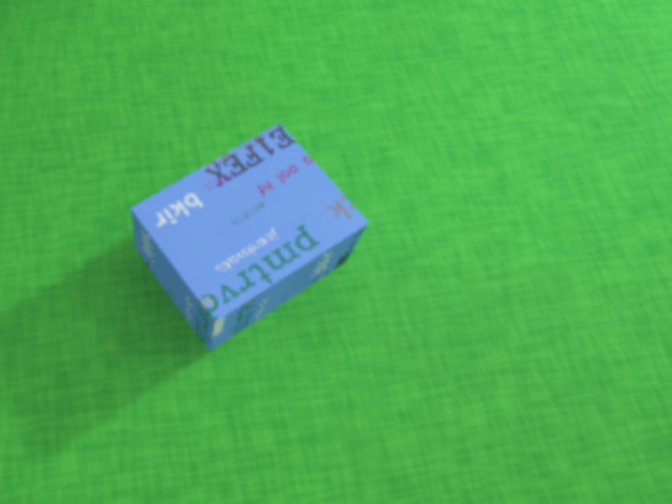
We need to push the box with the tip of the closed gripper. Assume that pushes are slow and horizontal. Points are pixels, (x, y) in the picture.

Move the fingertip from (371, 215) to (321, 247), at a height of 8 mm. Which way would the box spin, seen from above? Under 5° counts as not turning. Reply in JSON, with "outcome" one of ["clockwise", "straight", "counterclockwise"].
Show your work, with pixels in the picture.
In the picture, it goes mostly left.
The center of mass is at (244, 237). Projected to the push's height, it's at (242, 245).
The push's line passes below the center of mass.
Pushing left, below the center of mass, turns it clockwise.
Answer: {"outcome": "clockwise"}
